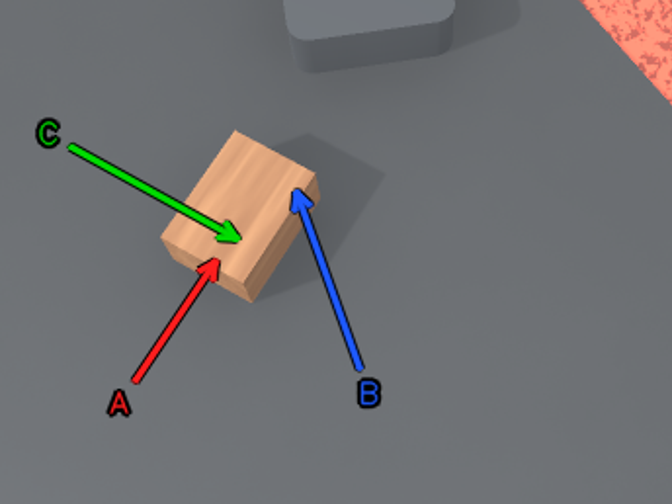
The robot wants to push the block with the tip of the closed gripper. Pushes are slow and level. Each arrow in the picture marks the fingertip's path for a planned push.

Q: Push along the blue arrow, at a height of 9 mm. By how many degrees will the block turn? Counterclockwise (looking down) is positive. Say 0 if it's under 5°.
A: 30

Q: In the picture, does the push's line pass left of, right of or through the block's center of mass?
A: Right of it

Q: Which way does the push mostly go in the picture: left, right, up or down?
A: up

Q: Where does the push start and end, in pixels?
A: From (359, 368) to (296, 192)
